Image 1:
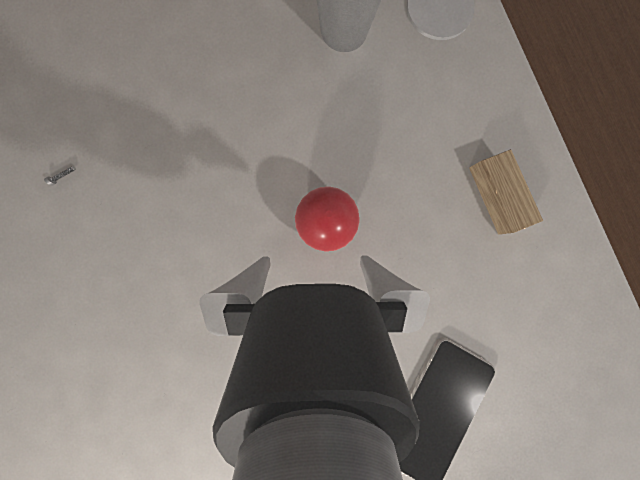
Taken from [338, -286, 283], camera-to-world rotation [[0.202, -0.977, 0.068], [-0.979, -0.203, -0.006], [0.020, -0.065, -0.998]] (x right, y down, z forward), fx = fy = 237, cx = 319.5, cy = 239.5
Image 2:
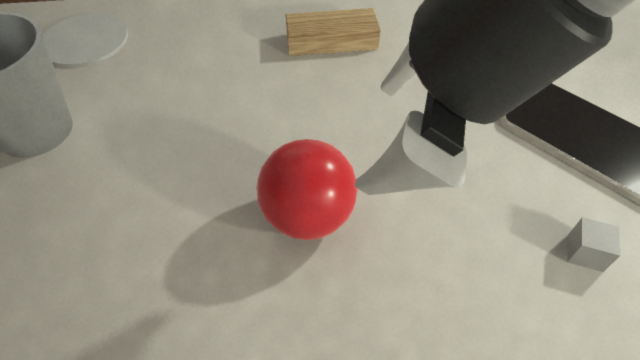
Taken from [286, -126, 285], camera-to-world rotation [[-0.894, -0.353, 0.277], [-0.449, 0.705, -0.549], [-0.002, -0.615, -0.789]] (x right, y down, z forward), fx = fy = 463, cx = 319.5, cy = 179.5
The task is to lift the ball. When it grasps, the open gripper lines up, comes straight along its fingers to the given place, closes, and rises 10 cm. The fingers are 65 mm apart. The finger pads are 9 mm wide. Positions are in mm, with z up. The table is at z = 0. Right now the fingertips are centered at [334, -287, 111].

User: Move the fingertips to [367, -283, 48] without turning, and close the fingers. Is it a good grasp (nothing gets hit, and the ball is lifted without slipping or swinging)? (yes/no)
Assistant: no

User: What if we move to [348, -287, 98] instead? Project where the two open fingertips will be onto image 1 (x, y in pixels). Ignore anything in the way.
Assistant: [277, 244] and [360, 243]

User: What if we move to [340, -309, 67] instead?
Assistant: [304, 259] and [375, 258]

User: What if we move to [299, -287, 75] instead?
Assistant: [269, 301] and [344, 300]

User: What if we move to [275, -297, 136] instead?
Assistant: [258, 364] and [366, 362]

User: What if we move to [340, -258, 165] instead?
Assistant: [195, 241] and [326, 239]

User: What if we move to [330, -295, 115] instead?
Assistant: [279, 269] and [371, 268]

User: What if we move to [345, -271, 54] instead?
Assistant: [268, 246] and [335, 245]

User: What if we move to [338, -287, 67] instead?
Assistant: [280, 256] and [351, 255]
